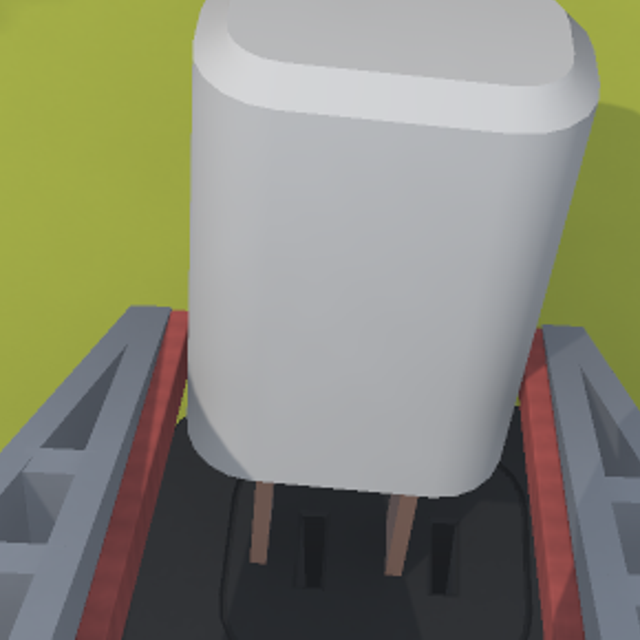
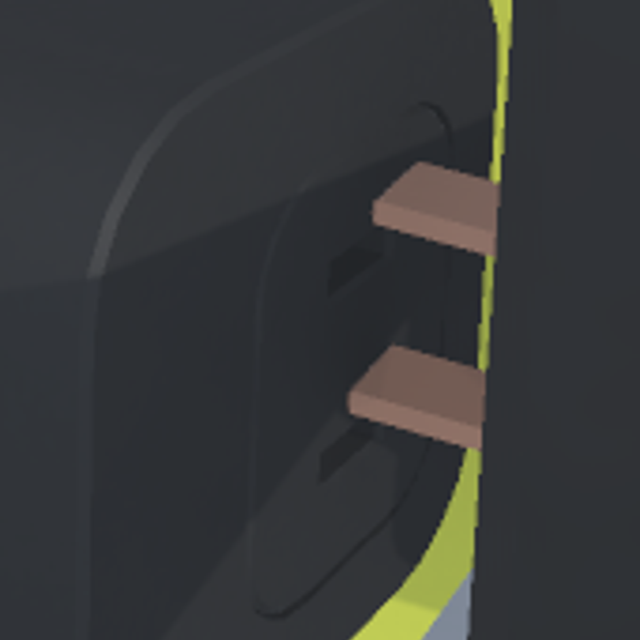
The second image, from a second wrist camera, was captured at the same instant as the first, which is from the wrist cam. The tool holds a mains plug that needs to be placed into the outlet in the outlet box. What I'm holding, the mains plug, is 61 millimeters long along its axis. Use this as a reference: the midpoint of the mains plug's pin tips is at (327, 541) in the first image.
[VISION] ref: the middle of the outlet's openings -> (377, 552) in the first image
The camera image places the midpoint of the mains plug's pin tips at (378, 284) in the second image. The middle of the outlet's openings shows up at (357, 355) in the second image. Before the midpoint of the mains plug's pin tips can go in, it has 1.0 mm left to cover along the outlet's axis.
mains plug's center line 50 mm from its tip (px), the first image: (383, 149)
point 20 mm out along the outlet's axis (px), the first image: (382, 445)
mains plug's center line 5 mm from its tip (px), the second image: (455, 306)
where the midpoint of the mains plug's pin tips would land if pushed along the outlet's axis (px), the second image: (364, 281)
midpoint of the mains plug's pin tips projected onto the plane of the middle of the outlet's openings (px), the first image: (327, 546)
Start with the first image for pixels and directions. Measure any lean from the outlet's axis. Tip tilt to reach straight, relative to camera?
6° away from the camera.
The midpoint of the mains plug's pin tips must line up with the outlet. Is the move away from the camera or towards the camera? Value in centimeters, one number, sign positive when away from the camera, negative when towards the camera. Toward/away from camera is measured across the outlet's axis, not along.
-0.05
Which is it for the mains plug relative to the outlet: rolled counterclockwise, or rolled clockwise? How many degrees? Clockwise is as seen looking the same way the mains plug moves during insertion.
0°
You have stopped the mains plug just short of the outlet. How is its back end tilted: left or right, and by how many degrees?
Right, 5°
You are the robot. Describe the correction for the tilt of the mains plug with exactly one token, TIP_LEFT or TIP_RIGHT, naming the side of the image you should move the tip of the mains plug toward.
TIP_RIGHT
